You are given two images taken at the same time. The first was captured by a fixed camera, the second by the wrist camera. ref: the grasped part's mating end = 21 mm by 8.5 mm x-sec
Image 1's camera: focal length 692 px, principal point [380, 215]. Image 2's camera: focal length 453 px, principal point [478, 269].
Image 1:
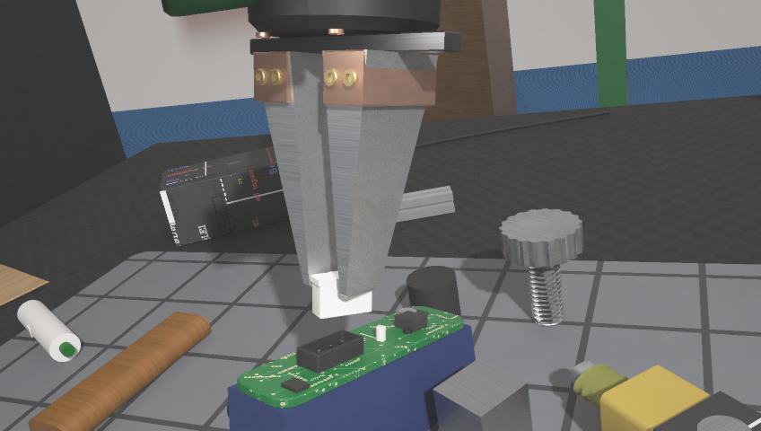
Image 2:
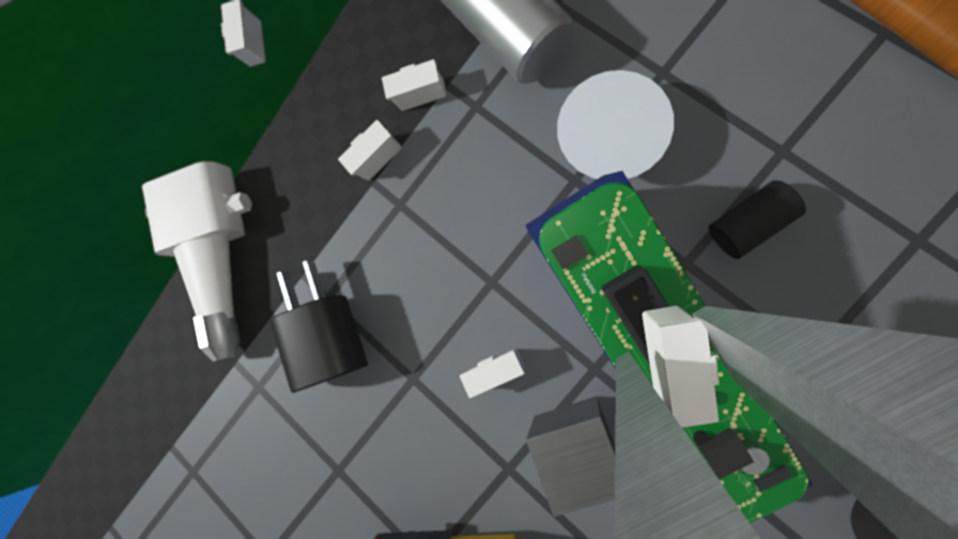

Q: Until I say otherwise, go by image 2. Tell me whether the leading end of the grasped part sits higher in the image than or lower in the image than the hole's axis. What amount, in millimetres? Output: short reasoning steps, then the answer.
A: Leading end at [666, 350], hole at [649, 319]
Gap along the axis ≈ 10.6 mm
Pushed straight in, it lands at [653, 336]
Its miss has a component of 17.7 px down in the image
Scale that way ≈ 3.74 px/mm
Offset = 17.7 / 3.74 = 4.7 mm
So: Lower, 4.7 mm

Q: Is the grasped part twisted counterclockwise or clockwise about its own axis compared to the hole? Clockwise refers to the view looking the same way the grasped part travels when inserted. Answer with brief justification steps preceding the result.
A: Across its leading end, its midline runs from [648, 353] to [684, 347]
Matched to the hole, that would run from [650, 359] to [682, 341]
So it's rolled about 21° clockwise
So: Clockwise

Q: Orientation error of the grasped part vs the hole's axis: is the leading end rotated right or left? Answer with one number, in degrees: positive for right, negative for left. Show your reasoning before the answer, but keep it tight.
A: Leading end at [666, 350]
10 mm back along its center line: [681, 367]
If it were straight, that would be at [681, 365]
The difference has a component of 0.4 px right
At about 4.8 px/mm, that's 0.4 / 4.8 = 0.1 mm
Its tail end leans asin(0.1 / 10) = 1° that way, so its leading end points left
So: -1

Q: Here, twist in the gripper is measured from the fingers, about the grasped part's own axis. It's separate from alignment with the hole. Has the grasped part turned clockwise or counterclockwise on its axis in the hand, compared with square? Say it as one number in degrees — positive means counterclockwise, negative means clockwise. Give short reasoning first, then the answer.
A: Across its leading end, its midline runs from [648, 353] to [684, 347]
Square in the fingers, that would run from [650, 359] to [682, 341]
So it's rolled about 23° clockwise
So: -23

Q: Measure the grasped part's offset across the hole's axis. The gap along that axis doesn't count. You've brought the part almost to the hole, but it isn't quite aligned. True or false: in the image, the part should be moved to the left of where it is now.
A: True

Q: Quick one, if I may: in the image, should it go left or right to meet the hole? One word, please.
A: left
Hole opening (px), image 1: [330, 341]
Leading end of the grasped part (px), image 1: [342, 312]
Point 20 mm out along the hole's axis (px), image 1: [329, 289]
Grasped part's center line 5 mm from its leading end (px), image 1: [342, 299]
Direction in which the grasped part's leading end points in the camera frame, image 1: [-0.02, 0.98, 0.18]
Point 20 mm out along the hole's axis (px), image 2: [676, 343]
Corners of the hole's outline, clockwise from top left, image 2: [612, 293], [643, 275], [686, 344], [654, 361]
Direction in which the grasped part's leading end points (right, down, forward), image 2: [0.07, -0.18, 0.98]
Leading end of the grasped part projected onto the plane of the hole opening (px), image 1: [342, 339]

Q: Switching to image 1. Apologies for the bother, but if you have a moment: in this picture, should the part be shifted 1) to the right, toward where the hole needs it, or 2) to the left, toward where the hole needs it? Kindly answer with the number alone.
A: 2

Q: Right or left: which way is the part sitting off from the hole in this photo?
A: right
